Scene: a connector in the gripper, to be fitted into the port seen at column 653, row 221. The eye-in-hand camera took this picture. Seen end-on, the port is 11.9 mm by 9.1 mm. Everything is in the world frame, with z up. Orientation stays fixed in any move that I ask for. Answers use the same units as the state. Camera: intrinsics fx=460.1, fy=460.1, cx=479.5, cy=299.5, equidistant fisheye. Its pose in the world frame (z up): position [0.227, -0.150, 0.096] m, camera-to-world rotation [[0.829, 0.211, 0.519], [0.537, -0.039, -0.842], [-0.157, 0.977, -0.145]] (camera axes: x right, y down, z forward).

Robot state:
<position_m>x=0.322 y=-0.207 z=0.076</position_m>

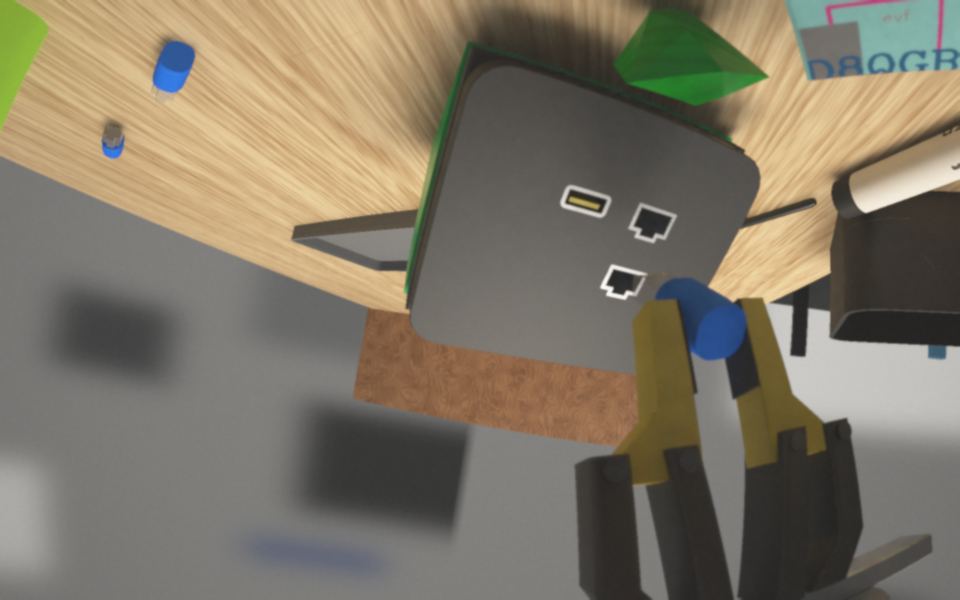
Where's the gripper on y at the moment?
-0.207
